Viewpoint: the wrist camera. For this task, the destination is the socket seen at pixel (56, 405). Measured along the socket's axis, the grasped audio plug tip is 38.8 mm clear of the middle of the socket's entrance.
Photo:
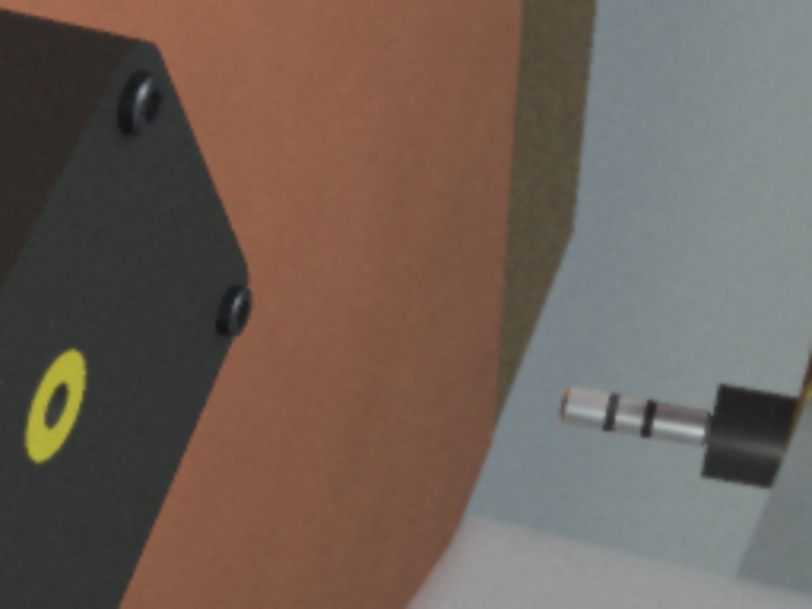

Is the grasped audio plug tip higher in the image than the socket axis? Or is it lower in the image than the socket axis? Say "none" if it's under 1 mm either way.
higher
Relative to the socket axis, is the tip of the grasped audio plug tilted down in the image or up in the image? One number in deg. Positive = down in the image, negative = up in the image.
+2
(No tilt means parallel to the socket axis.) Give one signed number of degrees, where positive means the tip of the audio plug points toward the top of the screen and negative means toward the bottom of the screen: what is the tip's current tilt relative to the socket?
-2
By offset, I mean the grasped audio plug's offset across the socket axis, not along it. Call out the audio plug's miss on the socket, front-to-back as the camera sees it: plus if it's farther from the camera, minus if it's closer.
+14.4 mm
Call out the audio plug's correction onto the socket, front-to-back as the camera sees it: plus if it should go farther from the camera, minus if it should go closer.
-14.4 mm
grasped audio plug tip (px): (562, 403)
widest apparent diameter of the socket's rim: 50 px
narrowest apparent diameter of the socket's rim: 19 px
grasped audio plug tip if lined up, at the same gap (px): (516, 502)
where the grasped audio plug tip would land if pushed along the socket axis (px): (150, 315)
